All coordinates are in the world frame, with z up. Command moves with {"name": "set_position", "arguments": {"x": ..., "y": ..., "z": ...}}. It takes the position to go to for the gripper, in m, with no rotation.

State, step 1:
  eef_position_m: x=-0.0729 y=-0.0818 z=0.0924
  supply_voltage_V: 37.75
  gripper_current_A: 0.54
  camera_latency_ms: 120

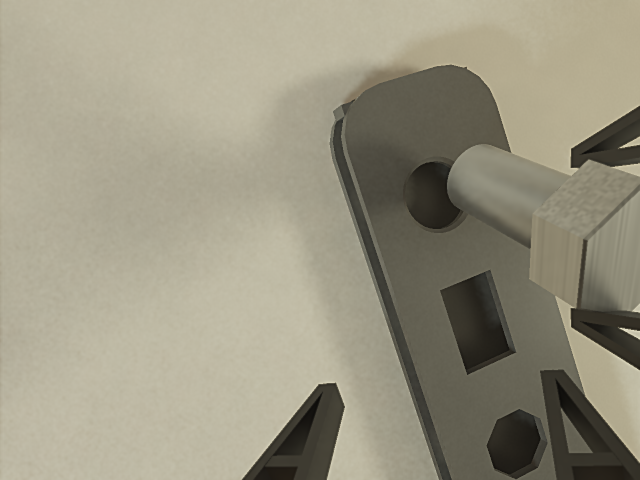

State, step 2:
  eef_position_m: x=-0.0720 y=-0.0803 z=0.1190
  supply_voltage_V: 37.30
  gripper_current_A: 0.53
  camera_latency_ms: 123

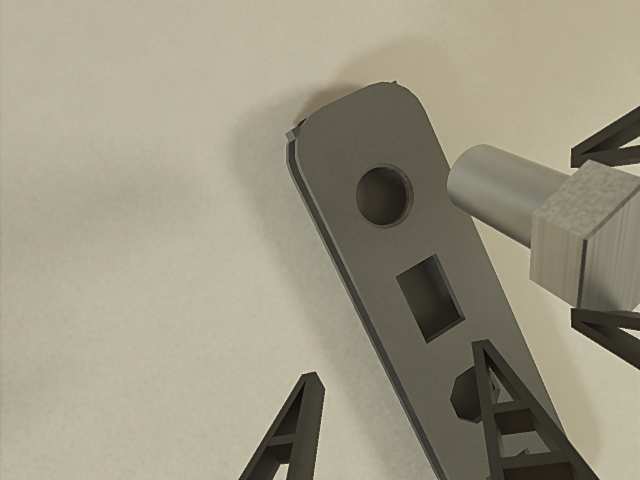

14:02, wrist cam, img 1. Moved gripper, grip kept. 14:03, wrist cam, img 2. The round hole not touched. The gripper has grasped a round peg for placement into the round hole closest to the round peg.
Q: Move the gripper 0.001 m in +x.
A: {"name": "set_position", "arguments": {"x": -0.0710, "y": -0.0803, "z": 0.1190}}

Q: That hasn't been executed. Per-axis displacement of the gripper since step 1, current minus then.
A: x=0.0009 y=0.0015 z=0.0266
